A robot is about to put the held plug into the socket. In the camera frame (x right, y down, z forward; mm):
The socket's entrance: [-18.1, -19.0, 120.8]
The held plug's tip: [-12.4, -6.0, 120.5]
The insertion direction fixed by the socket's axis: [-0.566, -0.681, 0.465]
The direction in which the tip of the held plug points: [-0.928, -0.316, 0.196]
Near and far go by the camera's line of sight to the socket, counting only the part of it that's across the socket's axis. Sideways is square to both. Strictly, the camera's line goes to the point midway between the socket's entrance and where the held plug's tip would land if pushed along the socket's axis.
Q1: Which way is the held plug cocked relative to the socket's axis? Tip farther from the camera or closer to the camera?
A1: closer
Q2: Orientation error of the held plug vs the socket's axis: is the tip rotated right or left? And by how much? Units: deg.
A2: left, 31 degrees
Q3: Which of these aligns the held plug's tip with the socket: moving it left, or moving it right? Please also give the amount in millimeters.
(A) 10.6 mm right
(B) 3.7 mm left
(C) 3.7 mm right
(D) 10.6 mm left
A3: C
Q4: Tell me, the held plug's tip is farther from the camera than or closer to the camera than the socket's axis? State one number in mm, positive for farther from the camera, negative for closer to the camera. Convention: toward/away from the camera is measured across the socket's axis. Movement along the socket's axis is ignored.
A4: 6.3
